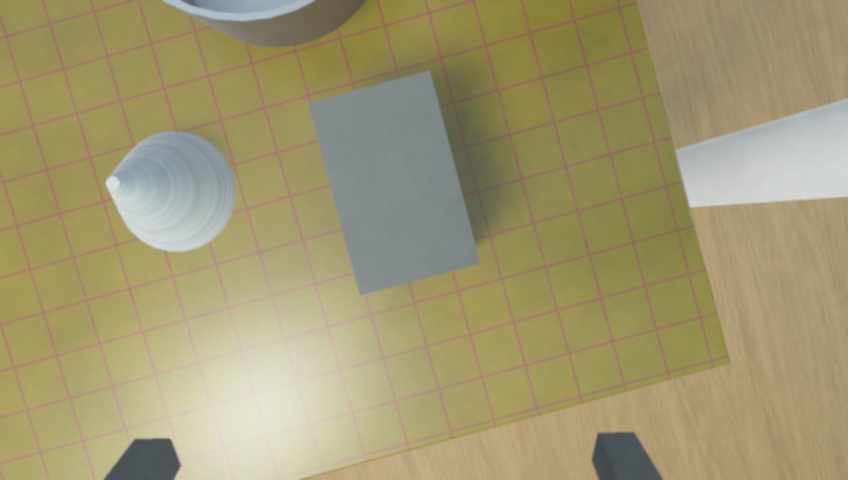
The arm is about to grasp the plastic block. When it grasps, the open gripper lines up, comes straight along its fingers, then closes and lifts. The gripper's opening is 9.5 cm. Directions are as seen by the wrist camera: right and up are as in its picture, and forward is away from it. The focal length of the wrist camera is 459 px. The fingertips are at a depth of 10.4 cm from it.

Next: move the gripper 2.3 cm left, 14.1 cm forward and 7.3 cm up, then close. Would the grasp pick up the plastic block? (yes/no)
no

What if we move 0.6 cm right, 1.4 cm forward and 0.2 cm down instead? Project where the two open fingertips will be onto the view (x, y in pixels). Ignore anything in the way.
(228, 435) and (595, 430)

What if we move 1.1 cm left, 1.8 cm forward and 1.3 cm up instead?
(174, 370) and (529, 366)

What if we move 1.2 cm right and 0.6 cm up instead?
(230, 426) and (648, 420)

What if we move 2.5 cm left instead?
(65, 452) and (482, 447)

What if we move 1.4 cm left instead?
(115, 452) and (532, 447)

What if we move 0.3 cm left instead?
(162, 452) and (580, 447)

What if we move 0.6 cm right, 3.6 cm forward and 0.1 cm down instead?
(259, 401) and (570, 397)
